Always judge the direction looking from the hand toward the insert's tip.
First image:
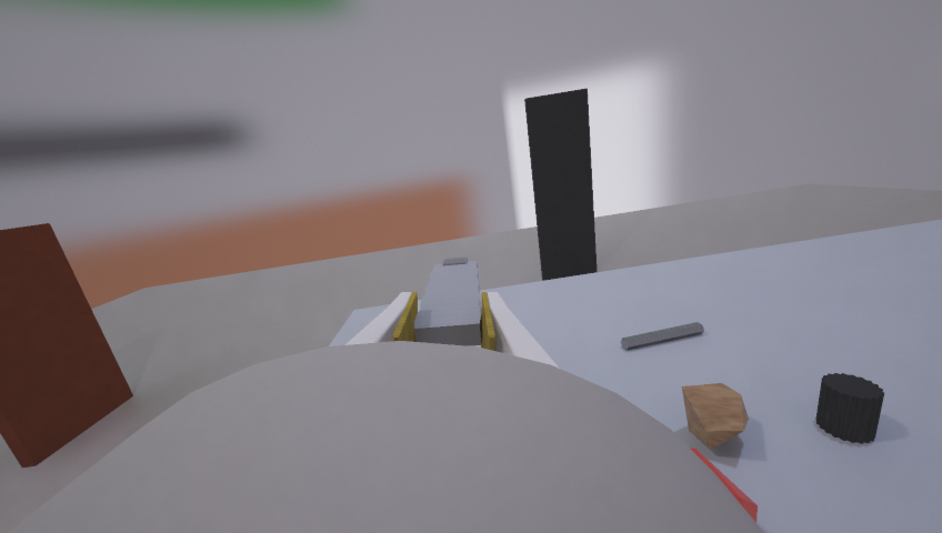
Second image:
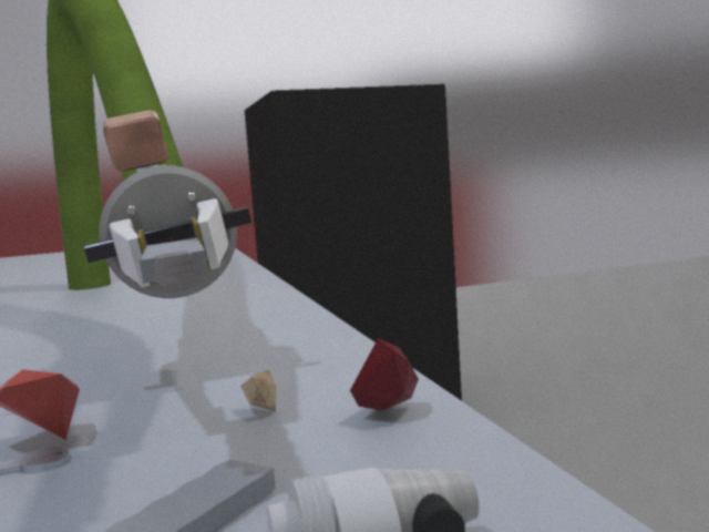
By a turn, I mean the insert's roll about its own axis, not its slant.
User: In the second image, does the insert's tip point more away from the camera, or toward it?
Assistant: toward
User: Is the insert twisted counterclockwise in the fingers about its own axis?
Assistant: yes
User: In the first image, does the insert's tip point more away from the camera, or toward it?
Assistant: away
